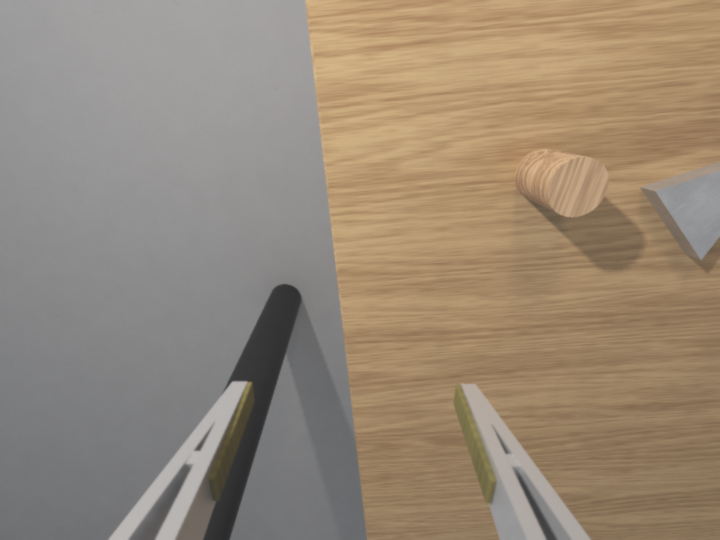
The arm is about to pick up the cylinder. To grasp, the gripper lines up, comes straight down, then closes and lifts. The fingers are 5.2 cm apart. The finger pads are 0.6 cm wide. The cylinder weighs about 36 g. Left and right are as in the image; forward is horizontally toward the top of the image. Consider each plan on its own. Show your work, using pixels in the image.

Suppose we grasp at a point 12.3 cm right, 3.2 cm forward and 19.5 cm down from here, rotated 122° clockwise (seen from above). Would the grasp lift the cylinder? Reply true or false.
Open fingertips: (507, 198) and (558, 134)
Their height above the table: 2.1 cm
Way in: clear.
The fingers overlap it by 3.4 cm from their tips.
They meet a corner or a slope.
That's too steep for friction to hold.
Answer: false

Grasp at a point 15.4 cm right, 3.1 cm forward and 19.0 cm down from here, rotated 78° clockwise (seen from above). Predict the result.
Open fingertips: (582, 129) and (580, 206)
Their height above the table: 2.6 cm
Way in: clear.
The fingers overlap it by 2.9 cm from their tips.
They only catch its edge, so the first finger pushes it aside.
Answer: A finger catches its edge, and pushes it aside.

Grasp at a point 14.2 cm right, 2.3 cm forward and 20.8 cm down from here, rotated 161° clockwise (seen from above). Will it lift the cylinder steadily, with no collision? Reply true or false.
Open fingertips: (513, 188) and (584, 166)
Their height above the table: 0.8 cm
Way in: clear.
The fingers overlap it by 4.7 cm from their tips.
Width at the pads: 3.6 cm
Once gripped, the pads press on it head-on.
Weight: about 36 g
Center of mass: (557, 180), 0.2 cm horizontally from the middle of where it's gripped
The pads can hold that.
Answer: true

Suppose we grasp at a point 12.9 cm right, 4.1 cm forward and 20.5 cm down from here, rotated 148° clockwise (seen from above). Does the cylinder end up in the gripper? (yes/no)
Open fingertips: (503, 172) and (572, 133)
Their height above the table: 1.1 cm
Way in: clear.
The fingers overlap it by 4.4 cm from their tips.
They meet a corner or a slope.
That's too steep for friction to hold.
Answer: no

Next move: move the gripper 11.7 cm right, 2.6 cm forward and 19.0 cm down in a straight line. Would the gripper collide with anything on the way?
Path of the gripper's tip: (354, 392) to (526, 176)
Height above the table: 21.6 cm to 2.7 cm
After 19.2 cm, a finger hits the cylinder at (556, 194).
Answer: Yes.

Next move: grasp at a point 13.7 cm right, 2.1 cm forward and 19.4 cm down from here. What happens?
Open fingertips: (514, 182) and (587, 183)
Their height above the table: 2.2 cm
Way in: clear.
The fingers overlap it by 3.3 cm from their tips.
Width at the pads: 3.6 cm
Once gripped, the pads press on it head-on.
Weight: about 36 g
Center of mass: (557, 180), 0.3 cm horizontally from the middle of where it's gripped
The pads can hold that.
Answer: It's held firmly, and lifts cleanly.

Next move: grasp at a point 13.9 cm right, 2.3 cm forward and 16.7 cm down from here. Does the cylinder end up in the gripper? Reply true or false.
Open fingertips: (533, 187) and (614, 188)
Their height above the table: 4.9 cm
Way in: clear.
The fingers overlap it by 0.6 cm from their tips.
Width at the pads: 3.6 cm
Once gripped, the pads press on it head-on.
Weight: about 36 g
Center of mass: (557, 180), 0.1 cm horizontally from the middle of where it's gripped
The pads can hold that.
Answer: true

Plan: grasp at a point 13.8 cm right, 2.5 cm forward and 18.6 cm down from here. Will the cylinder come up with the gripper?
Open fingertips: (520, 179) and (595, 180)
Their height above the table: 3.0 cm
Way in: clear.
The fingers overlap it by 2.5 cm from their tips.
Width at the pads: 3.6 cm
Once gripped, the pads press on it head-on.
Weight: about 36 g
Center of mass: (557, 180), 0.1 cm horizontally from the middle of where it's gripped
The pads can hold that.
Answer: Yes
